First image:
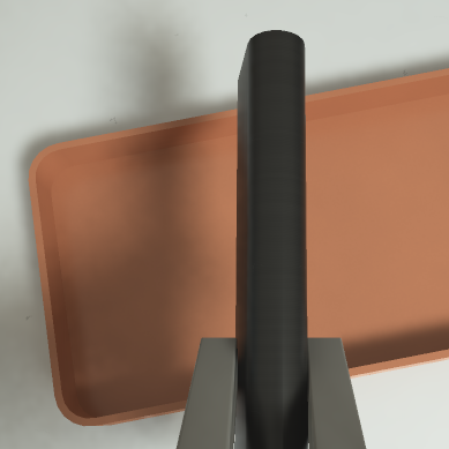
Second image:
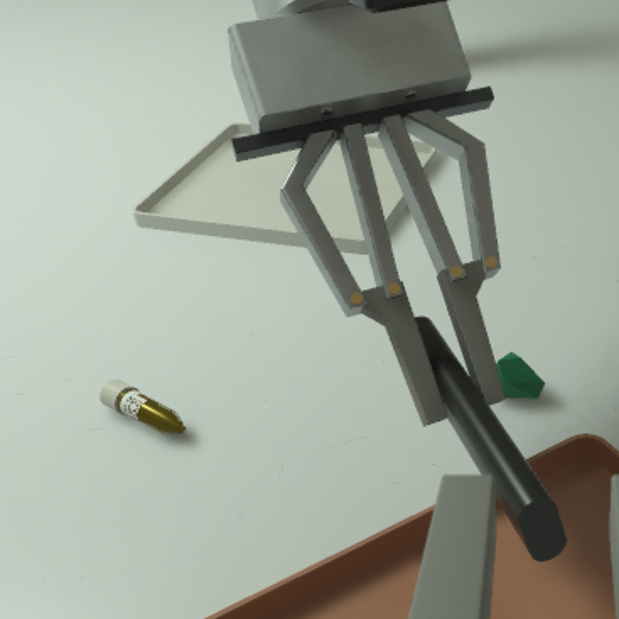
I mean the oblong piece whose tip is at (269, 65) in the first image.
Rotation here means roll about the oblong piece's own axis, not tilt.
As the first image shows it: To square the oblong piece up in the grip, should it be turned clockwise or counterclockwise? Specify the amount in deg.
Counterclockwise, 10°
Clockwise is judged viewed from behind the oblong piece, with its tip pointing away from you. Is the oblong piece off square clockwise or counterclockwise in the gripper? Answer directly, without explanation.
Clockwise
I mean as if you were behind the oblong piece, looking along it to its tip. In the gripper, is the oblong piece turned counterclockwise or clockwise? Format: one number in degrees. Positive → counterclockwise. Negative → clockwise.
-10
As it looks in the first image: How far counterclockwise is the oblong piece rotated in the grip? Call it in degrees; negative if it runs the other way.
-10
